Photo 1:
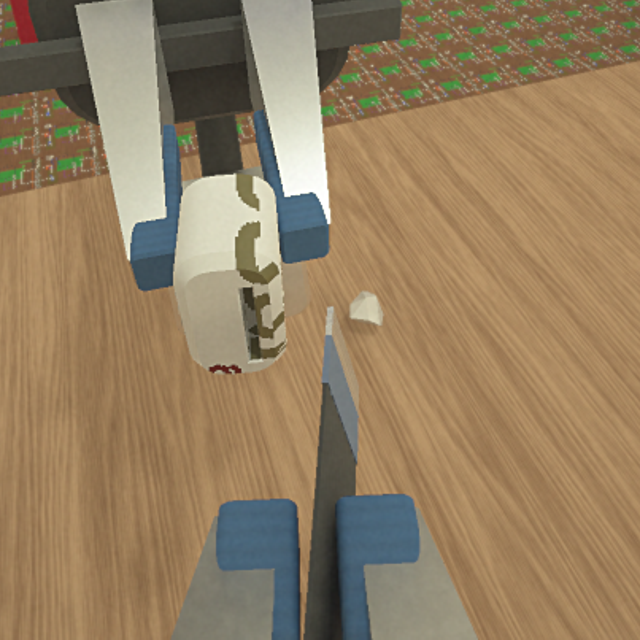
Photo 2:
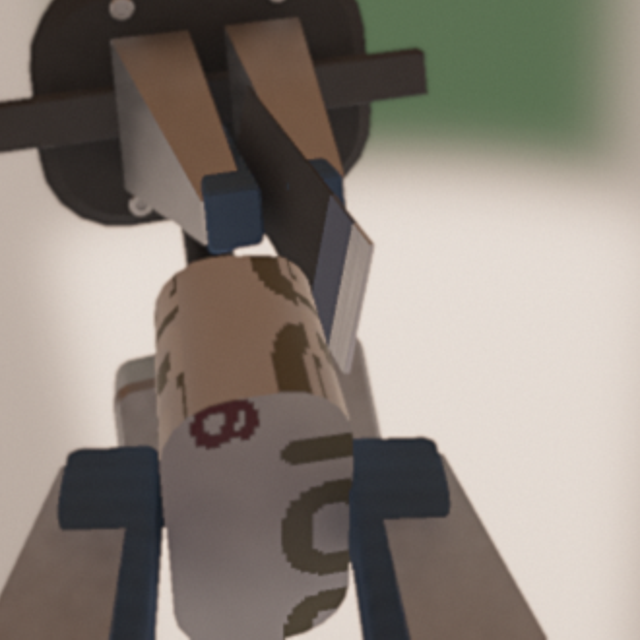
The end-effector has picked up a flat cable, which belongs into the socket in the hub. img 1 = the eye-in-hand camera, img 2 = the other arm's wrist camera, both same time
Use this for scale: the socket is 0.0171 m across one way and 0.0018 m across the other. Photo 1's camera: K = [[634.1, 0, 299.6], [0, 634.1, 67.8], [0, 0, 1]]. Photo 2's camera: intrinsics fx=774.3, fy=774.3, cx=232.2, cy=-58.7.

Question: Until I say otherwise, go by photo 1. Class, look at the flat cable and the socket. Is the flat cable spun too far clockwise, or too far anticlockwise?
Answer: anticlockwise

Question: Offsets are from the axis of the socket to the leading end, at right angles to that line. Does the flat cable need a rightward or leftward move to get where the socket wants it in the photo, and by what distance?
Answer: Leftward, 12.3 mm

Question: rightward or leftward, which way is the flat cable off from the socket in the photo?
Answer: rightward

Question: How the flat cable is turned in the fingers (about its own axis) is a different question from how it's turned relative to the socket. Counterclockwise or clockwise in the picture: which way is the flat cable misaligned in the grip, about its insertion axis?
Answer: counterclockwise

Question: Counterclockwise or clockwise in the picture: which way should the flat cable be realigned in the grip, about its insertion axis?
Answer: clockwise

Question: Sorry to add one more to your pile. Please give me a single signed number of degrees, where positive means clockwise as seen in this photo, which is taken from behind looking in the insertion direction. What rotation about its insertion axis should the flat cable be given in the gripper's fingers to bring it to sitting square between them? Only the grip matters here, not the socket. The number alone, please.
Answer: 12

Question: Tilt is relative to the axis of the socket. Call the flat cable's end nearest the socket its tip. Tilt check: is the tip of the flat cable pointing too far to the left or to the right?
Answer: right

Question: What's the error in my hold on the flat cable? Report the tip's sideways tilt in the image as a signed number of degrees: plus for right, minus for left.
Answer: 10°

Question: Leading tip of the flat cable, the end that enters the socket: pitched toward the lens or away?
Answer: Away

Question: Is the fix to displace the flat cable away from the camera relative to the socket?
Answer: Yes
